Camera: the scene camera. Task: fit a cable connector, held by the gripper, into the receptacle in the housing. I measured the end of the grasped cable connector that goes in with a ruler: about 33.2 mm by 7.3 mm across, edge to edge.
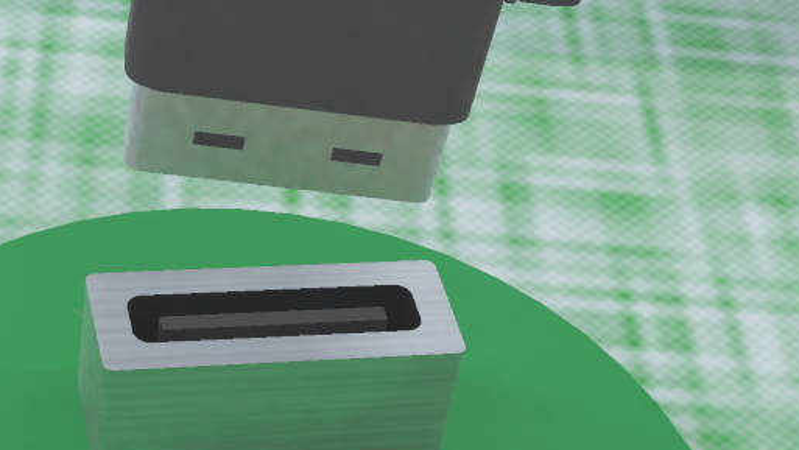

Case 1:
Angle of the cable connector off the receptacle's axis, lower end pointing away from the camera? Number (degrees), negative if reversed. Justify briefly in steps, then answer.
Lower end at x=277, y=167
20 mm back along its center line: x=313, y=11
If it were straight, that would be at x=301, y=11
The difference has a component of 2.3 px away from the camera
At about 5.58 px/mm, that's 2.3 / 5.58 = 0.4 mm
Its top leans asin(0.4 / 20) = 1° that way, so its lower end points toward the camera
So: -1

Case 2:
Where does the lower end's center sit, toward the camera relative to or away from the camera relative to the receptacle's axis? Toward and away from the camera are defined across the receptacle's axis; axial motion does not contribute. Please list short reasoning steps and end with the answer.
Lower end at x=277, y=167, receptacle at x=275, y=313
Gap along the axis ≈ 21.7 mm
Pushed straight in, it lands at x=254, y=316
Its miss has a component of 7.3 px toward the camera
Scale that way ≈ 5.81 px/mm
Offset = 7.3 / 5.81 = 1.3 mm
So: Toward

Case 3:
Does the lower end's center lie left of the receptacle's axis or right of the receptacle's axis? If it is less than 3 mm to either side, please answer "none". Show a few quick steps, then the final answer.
Lower end at x=277, y=167, receptacle at x=275, y=313
Gap along the axis ≈ 21.7 mm
Pushed straight in, it lands at x=254, y=316
Its miss has a component of 20.4 px left
Scale that way ≈ 8.71 px/mm
Offset = 20.4 / 8.71 = 2.3 mm
So: none

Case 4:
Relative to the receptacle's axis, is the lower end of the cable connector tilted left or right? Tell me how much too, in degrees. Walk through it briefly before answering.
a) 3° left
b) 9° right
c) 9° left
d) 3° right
Lower end at x=277, y=167
20 mm back along its center line: x=313, y=11
If it were straight, that would be at x=301, y=11
The difference has a component of 11.8 px right
At about 9.94 px/mm, that's 11.8 / 9.94 = 1.2 mm
Its top leans asin(1.2 / 20) = 3° that way, so its lower end points left
So: a

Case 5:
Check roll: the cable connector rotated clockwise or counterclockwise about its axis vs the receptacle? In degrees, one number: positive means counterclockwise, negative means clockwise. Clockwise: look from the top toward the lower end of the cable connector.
-9

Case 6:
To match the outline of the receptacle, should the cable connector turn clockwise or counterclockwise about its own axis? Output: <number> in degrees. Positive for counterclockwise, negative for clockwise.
9

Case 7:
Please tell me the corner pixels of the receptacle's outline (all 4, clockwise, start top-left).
x=124, y=295, x=408, y=283, x=425, y=329, x=134, y=343

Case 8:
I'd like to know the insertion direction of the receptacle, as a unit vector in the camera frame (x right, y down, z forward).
[-0.12, 0.71, 0.70]
